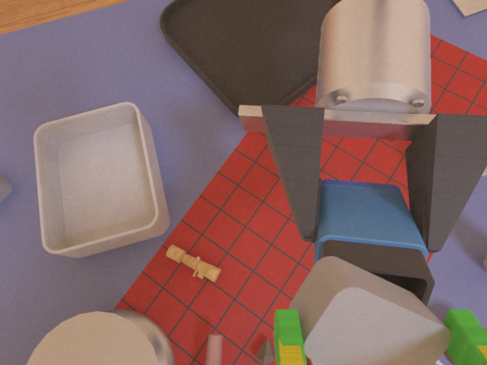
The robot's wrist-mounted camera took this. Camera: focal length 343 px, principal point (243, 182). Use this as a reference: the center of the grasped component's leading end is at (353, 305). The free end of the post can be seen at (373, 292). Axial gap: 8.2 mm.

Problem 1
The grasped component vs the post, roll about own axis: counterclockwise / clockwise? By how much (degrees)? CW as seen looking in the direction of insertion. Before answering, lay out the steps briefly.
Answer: Across its leading end, its midline runs from (334, 334) to (374, 274)
Matched to the post, that would run from (350, 337) to (357, 271)
So it's rolled about 28° clockwise
Final answer: clockwise, 28 deg

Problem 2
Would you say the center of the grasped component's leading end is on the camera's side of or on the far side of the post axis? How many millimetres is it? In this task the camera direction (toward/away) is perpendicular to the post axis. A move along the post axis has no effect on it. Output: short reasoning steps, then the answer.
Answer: Leading end at (353, 305), post at (373, 292)
Gap along the axis ≈ 8.2 mm
Pushed straight on, it lands at (351, 289)
Its miss has a component of 4.5 px towards the camera
Scale that way ≈ 1.87 px/mm
Offset = 4.5 / 1.87 = 2.4 mm
Final answer: camera's side, 2.4 mm

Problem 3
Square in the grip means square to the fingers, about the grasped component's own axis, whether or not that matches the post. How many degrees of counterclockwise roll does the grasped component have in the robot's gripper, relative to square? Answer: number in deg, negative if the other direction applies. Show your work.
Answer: Across its leading end, its midline runs from (334, 334) to (374, 274)
Square in the fingers, that would run from (350, 337) to (357, 271)
So it's rolled about 28° clockwise
Final answer: -28

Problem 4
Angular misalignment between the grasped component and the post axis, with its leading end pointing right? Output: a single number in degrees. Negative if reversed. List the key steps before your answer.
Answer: Leading end at (353, 305)
20 mm back along its center line: (379, 342)
If it were straight, that would be at (359, 351)
The difference has a component of 20.5 px right
At about 3.17 px/mm, that's 20.5 / 3.17 = 6.5 mm
Its tail end leans asin(6.5 / 20) = 19° that way, so its leading end points left
Final answer: -19

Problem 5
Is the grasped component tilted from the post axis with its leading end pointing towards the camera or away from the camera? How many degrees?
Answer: away, 7 deg

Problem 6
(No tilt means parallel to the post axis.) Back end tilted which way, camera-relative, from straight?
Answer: Toward the camera.

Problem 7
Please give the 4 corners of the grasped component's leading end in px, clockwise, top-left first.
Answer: (323, 250), (422, 297), (381, 354), (282, 313)

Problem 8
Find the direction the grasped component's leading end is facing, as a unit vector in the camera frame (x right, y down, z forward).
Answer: [-0.11, -0.28, 0.96]

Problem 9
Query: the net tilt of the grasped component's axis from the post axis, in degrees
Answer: 20 deg
